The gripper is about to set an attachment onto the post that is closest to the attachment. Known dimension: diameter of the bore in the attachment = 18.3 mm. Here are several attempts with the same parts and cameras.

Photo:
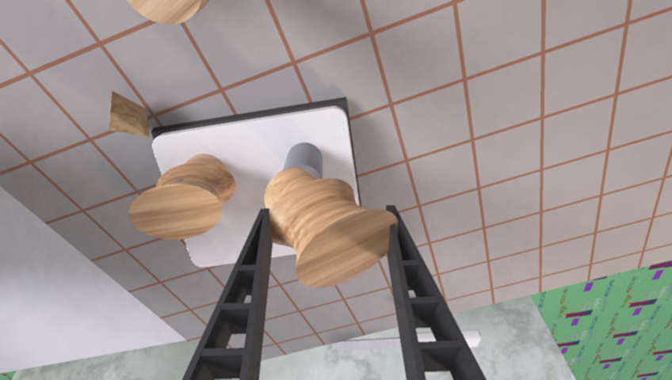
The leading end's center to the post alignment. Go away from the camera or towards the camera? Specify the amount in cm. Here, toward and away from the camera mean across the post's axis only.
0.08 cm towards

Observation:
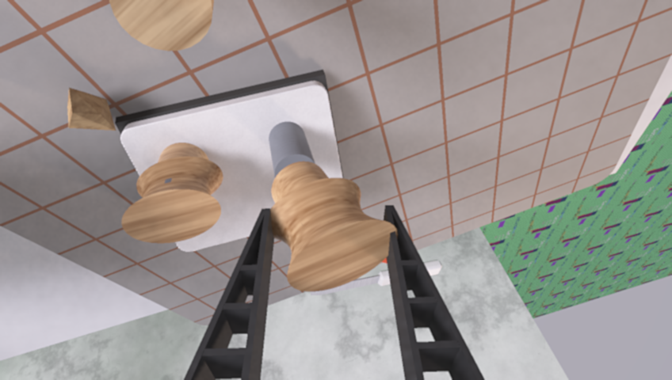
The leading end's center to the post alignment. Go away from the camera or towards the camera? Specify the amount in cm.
0.00 cm

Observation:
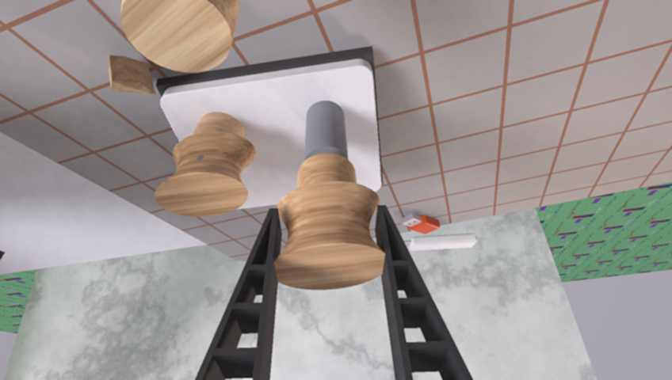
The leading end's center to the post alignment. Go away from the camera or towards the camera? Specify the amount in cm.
0.00 cm
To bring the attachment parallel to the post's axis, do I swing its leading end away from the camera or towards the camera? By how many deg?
0.0 deg

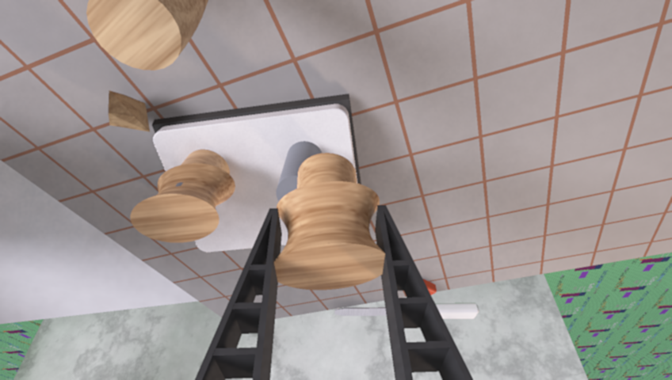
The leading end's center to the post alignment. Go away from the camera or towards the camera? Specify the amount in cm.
1.28 cm away
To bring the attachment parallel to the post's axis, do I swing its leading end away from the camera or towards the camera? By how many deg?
11.8 deg away

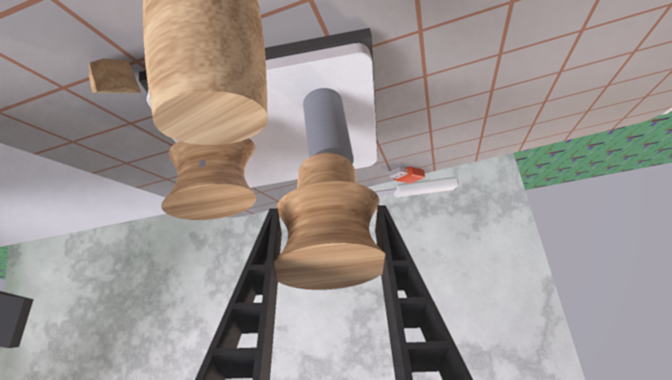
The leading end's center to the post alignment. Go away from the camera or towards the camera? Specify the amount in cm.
0.10 cm away
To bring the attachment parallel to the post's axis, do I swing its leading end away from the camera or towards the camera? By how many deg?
12.2 deg towards

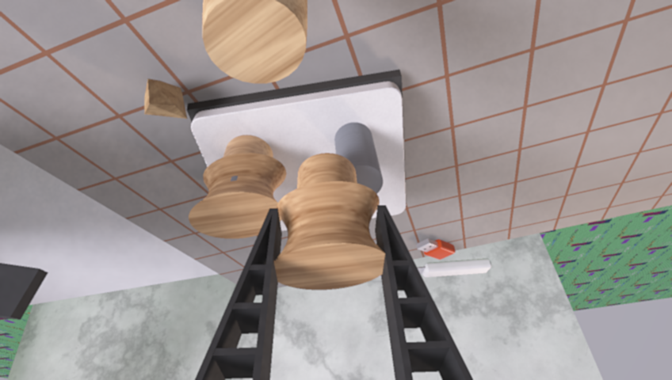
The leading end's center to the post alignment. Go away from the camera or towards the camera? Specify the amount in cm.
0.65 cm away
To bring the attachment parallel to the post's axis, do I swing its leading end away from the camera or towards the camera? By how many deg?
4.6 deg away

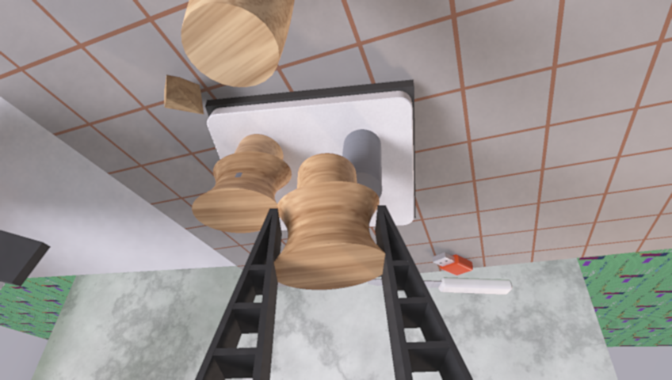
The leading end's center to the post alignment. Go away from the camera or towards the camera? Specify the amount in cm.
0.68 cm away
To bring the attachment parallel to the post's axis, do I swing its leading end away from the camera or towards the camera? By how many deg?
4.8 deg away

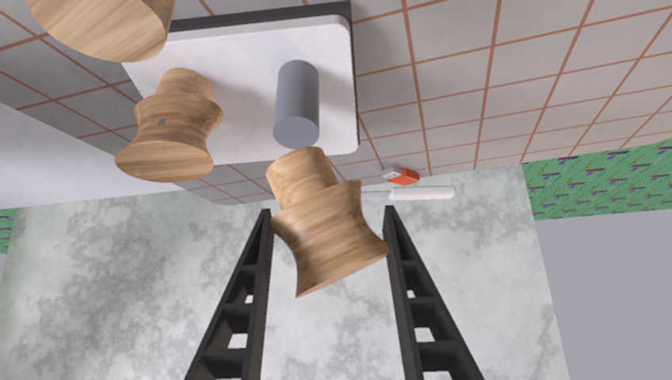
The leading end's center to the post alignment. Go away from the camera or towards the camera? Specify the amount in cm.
0.03 cm towards
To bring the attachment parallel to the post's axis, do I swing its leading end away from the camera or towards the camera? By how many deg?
15.4 deg away
